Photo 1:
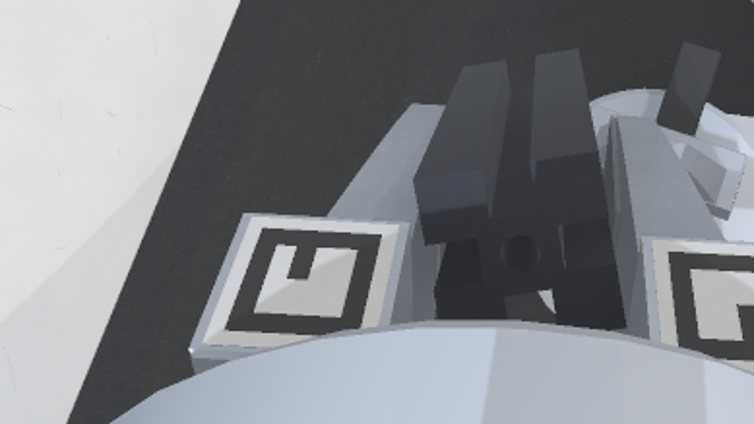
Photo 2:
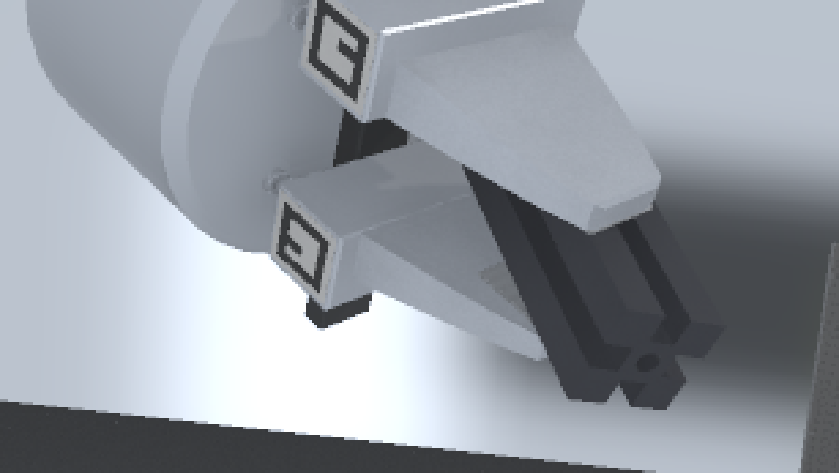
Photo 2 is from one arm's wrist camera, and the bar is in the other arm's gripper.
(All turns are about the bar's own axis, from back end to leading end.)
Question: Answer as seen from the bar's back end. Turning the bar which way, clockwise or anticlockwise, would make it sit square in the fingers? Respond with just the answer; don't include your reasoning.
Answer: Clockwise
